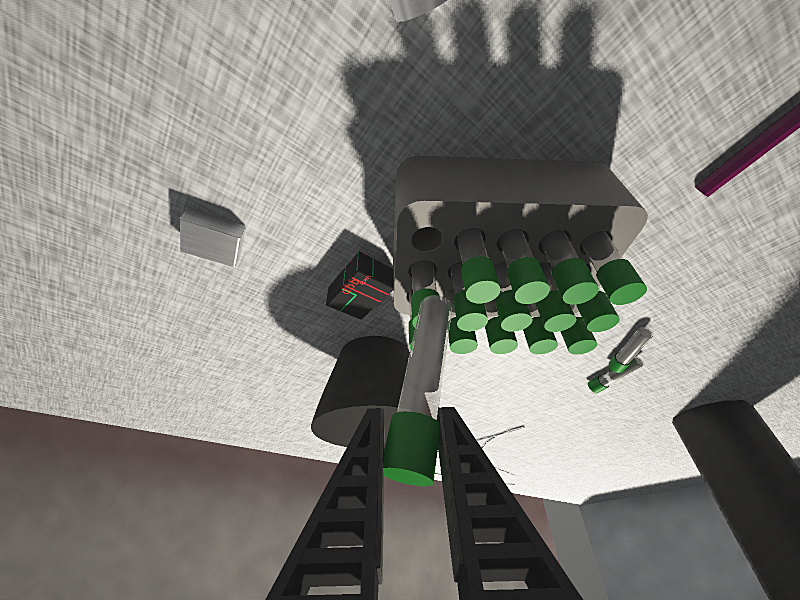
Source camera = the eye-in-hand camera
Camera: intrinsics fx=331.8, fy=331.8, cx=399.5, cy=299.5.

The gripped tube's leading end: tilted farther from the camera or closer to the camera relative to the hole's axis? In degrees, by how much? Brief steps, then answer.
If it were straight, the gripped tube would be seen about 51° from end-on
It's seen about 49° from end-on
Its tail end leans 51 - 49 = 2° closer to the camera, so its leading end points farther from the camera
Answer: Farther, 2 degrees
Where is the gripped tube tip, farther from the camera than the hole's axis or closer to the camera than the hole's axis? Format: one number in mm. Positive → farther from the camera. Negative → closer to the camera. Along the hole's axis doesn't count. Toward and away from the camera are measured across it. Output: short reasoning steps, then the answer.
Leading end at [436, 304], hole at [427, 240]
Gap along the axis ≈ 36.3 mm
Pushed straight in, it lands at [427, 228]
Its miss has a component of 11.3 px closer to the camera
Scale that way ≈ 2.13 px/mm
Offset = 11.3 / 2.13 = 5.3 mm
Answer: -5.3
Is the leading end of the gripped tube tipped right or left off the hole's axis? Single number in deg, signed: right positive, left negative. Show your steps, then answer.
Leading end at [436, 304]
30 mm back along its center line: [419, 399]
If it were straight, that would be at [448, 402]
The difference has a component of 27.8 px left
At about 4.23 px/mm, that's 27.8 / 4.23 = 6.6 mm
Its tail end leans asin(6.6 / 30) = 13° that way, so its leading end points right
Answer: 13
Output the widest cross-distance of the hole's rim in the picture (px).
31 px
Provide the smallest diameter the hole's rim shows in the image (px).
24 px
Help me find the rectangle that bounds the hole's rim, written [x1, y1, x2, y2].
[411, 227, 442, 251]
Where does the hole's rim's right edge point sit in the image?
[442, 237]
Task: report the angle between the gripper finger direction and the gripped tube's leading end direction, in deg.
18 degrees
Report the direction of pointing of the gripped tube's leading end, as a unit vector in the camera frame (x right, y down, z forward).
[0.20, -0.74, 0.64]
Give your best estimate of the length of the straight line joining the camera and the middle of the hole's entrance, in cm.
12.8 cm
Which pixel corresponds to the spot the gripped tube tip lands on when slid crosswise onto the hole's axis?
[436, 315]
